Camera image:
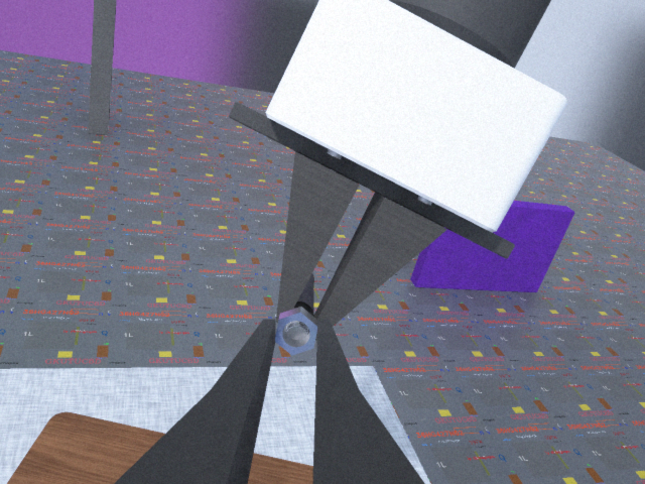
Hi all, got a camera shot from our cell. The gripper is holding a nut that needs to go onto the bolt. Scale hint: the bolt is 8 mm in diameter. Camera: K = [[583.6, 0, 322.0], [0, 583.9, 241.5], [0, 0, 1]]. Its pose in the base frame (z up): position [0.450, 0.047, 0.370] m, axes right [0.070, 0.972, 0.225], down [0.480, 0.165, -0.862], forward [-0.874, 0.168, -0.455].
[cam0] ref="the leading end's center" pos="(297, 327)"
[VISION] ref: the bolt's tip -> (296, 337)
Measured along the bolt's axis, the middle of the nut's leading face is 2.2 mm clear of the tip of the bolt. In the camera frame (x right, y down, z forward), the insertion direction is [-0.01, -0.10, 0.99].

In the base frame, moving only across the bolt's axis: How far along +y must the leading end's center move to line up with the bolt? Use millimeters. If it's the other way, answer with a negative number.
+0.4
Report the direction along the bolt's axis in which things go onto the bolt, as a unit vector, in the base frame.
[-0.92, 0.14, -0.37]
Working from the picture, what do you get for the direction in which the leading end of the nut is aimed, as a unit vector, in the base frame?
[-0.95, 0.13, -0.29]
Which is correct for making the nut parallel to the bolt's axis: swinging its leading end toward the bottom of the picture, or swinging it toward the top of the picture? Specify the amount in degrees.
down, 5°
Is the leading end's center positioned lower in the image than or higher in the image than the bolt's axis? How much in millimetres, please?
higher, 4.0 mm
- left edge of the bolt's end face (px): (284, 337)
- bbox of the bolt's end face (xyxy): [284, 325, 307, 348]
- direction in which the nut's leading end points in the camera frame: [0.00, -0.18, 0.98]
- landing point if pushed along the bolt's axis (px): (297, 325)
